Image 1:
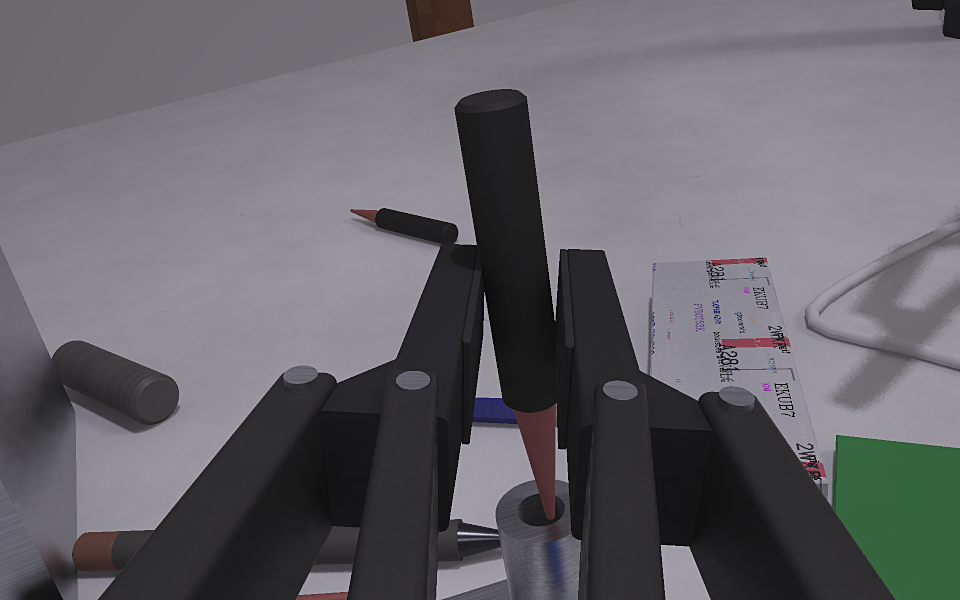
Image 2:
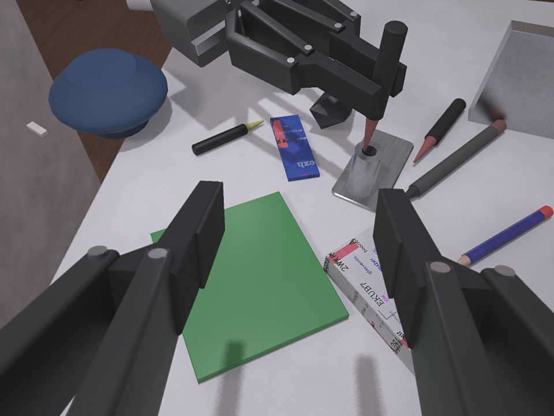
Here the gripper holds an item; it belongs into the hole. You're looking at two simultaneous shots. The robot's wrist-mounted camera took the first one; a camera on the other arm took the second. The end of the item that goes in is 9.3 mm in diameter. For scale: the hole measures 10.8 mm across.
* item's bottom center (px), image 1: (550, 516)
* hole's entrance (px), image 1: (541, 509)
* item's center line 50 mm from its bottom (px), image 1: (522, 319)
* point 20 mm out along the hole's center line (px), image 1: (530, 437)
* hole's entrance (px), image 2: (369, 150)
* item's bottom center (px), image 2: (364, 150)
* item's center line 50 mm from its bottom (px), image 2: (379, 92)
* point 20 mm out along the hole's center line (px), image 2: (375, 129)
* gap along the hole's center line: 0.2 mm
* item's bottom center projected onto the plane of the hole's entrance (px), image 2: (364, 150)
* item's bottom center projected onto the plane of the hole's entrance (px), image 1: (550, 517)
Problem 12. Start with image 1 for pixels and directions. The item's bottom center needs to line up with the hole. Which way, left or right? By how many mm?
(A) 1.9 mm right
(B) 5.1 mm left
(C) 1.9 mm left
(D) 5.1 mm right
C
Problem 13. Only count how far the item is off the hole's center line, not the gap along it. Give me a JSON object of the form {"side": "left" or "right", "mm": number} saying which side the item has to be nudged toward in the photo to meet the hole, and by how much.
{"side": "left", "mm": 1.9}
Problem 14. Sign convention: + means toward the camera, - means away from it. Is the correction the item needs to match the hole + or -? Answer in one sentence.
The correction is -.
